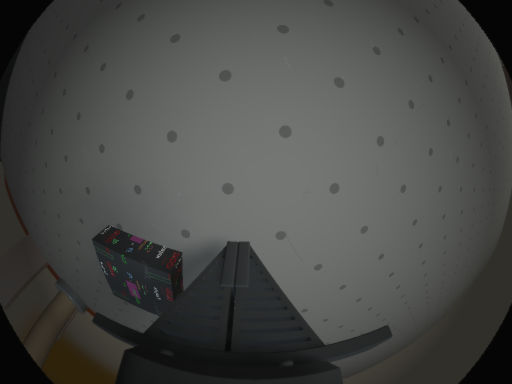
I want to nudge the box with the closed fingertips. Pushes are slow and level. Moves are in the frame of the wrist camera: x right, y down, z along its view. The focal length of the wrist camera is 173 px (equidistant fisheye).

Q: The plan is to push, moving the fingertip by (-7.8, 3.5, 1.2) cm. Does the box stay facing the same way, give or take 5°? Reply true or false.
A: false
